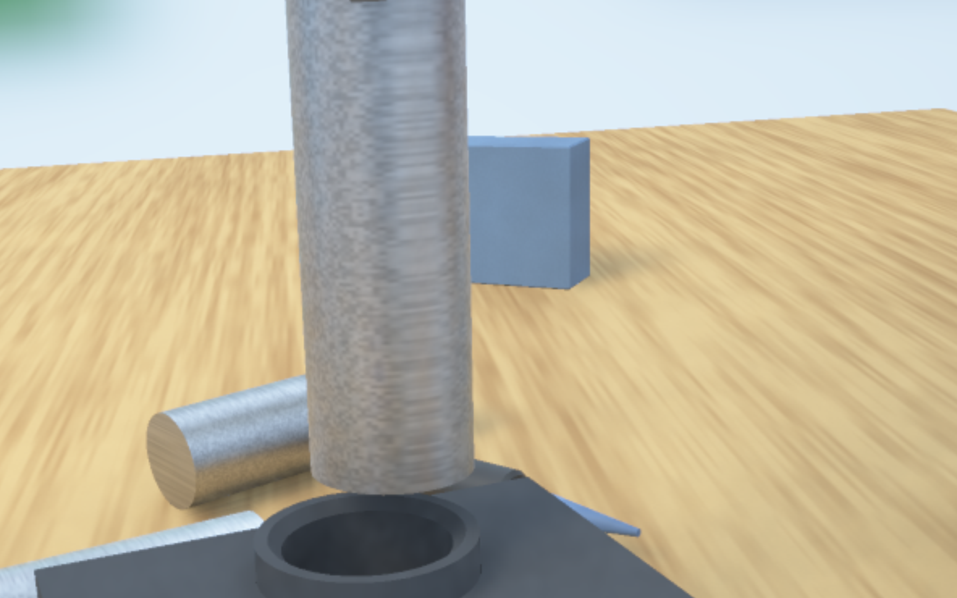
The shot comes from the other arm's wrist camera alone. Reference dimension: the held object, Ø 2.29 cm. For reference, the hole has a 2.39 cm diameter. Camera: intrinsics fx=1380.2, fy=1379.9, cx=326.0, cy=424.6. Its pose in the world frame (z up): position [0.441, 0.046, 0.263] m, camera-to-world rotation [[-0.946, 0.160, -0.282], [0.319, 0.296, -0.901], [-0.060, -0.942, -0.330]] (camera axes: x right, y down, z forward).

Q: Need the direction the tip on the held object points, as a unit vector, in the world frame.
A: [0.02, 0.04, -1.00]
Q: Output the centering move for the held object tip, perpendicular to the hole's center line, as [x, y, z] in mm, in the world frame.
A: [6.0, 4.7, 0.0]
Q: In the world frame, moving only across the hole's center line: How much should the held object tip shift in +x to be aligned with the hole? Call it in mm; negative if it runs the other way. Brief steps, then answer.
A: Move right ≈ -4.1 mm, along [-0.94, 0.33, 0.00]
Move away from the camera ≈ -6.5 mm, along [-0.33, -0.94, 0.00]
x: -4.1 × -0.94 + -6.5 × -0.33 = 6.0 mm
Answer: +6.0
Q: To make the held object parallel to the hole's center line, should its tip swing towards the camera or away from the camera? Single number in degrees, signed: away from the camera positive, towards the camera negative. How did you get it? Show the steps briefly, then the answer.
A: If it were straight, the held object would be seen about 69° from end-on
It's seen about 71° from end-on
Its top leans 71 - 69 = 2° away from the camera, so its tip points towards the camera
Answer: +2
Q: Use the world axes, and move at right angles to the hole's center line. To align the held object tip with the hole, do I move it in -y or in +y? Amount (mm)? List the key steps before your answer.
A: Move right ≈ -4.1 mm, along [-0.94, 0.33, 0.00]
Move away from the camera ≈ -6.5 mm, along [-0.33, -0.94, 0.00]
y: -4.1 × 0.33 + -6.5 × -0.94 = 4.8 mm
Answer: 4.8 mm +y
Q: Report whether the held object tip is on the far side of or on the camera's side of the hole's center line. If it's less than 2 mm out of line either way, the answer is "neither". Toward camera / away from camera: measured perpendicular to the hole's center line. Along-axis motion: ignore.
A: Far side
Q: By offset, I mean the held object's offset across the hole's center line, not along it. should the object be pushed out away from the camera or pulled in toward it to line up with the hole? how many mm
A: pulled in toward the camera, 6.5 mm
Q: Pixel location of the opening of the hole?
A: x=366, y=532
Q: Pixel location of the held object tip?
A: x=392, y=467
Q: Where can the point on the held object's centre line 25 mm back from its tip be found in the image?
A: x=386, y=292
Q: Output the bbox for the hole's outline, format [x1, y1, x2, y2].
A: [280, 499, 453, 570]
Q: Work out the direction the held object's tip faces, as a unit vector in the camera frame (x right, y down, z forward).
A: [0.05, 0.96, 0.29]
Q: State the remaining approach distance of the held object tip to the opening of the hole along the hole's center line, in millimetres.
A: 7.0 mm
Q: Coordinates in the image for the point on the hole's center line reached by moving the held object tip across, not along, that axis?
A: x=363, y=485
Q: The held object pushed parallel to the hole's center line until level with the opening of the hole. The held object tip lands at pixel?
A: x=394, y=513
